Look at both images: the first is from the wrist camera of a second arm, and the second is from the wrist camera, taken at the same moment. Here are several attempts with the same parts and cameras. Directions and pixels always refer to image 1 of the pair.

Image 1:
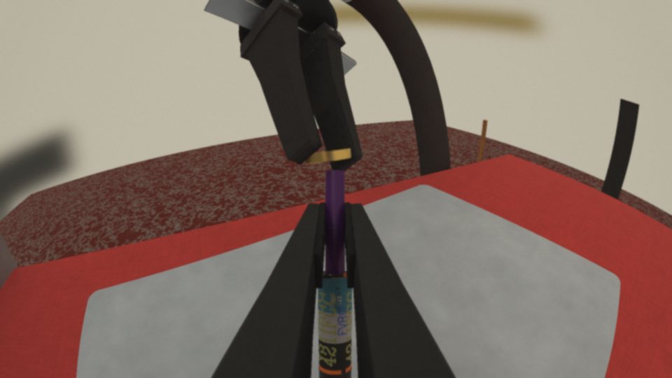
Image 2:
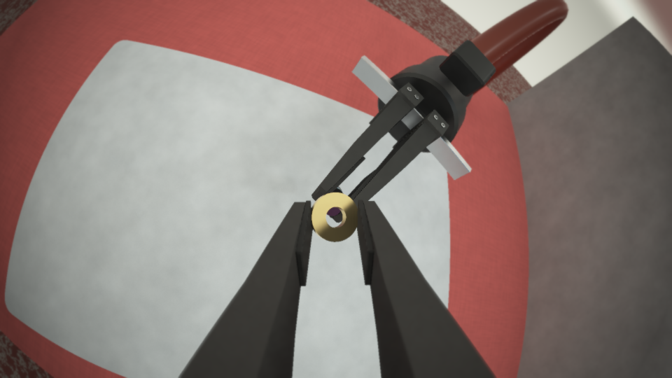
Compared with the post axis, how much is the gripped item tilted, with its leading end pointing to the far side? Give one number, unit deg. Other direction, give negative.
18
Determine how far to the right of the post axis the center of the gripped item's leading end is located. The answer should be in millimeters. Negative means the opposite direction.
-3.2
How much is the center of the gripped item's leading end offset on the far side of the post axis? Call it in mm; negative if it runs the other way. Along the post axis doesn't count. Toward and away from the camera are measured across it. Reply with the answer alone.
2.5
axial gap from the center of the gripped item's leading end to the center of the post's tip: 6.3 mm

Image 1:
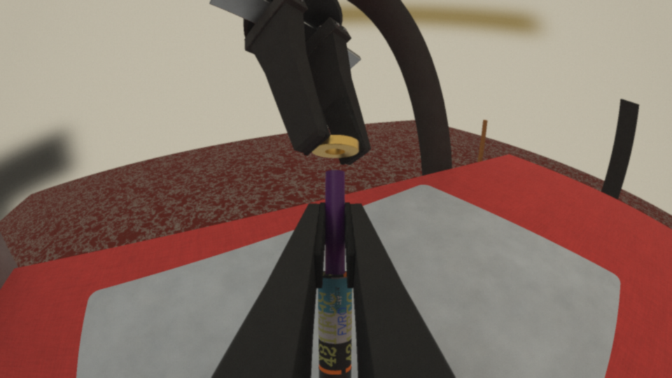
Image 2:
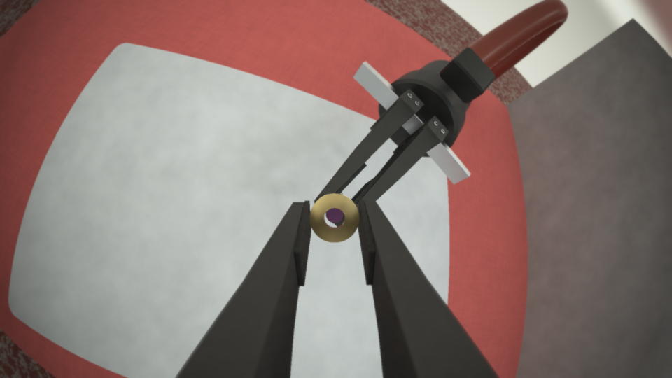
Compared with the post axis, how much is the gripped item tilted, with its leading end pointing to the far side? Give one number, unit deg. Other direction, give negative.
0
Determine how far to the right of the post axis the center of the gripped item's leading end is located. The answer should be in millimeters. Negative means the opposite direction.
0.0
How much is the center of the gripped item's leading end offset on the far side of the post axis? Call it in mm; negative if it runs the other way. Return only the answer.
0.0
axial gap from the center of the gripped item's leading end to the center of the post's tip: 9.8 mm
